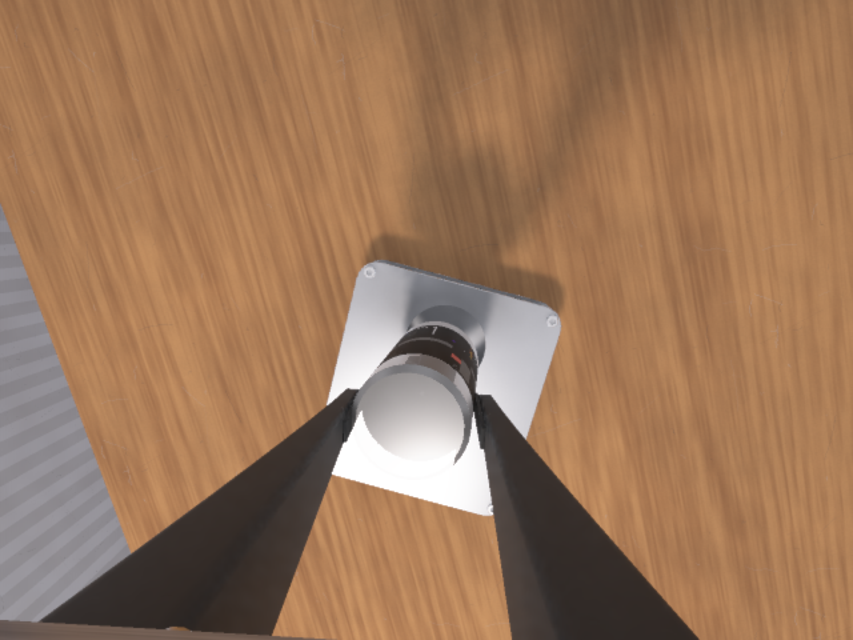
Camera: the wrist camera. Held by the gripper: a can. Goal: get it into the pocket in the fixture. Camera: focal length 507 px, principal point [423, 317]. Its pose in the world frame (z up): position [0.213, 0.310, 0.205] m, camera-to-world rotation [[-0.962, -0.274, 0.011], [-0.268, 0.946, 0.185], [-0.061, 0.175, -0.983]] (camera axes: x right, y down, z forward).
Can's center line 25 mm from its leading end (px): [429, 378]
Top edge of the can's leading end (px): [436, 325]
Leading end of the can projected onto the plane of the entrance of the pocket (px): [437, 352]
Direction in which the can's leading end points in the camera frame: [0.13, -0.18, 0.98]

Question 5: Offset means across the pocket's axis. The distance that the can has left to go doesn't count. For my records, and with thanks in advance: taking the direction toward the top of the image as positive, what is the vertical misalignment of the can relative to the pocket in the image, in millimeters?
-3.3 mm

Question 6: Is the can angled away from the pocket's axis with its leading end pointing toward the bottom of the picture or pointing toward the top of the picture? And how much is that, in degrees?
0°

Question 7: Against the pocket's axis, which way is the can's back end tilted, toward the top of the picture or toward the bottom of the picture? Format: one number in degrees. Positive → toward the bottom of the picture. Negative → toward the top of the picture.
0

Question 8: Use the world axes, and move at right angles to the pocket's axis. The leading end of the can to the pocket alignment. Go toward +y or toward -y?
-y

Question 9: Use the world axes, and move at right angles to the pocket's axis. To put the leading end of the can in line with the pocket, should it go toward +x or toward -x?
-x
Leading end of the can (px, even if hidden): [436, 361]

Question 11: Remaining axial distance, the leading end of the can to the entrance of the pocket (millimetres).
Unclear from nearly end-on: about 7 to 32 mm. A side view would help.
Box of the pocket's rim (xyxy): [404, 305, 485, 384]

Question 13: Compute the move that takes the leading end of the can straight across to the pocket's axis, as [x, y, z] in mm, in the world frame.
[-2.3, -4.1, 0.0]

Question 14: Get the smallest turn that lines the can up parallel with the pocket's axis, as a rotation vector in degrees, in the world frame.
[1, -4, 0]
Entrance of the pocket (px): [444, 345]

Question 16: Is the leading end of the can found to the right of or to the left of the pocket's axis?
Left

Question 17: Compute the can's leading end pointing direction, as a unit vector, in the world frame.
[-0.07, -0.02, -1.00]
